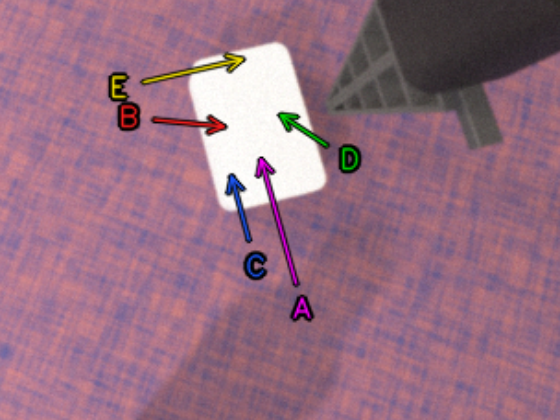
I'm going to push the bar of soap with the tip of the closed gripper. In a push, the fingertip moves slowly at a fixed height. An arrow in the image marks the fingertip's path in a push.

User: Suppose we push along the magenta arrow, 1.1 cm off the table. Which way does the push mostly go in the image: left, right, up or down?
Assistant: up

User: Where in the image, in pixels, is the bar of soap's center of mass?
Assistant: [253, 128]

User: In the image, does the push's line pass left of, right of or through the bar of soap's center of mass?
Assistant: Through it

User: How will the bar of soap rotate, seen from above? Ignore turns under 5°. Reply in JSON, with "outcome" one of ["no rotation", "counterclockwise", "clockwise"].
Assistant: {"outcome": "no rotation"}
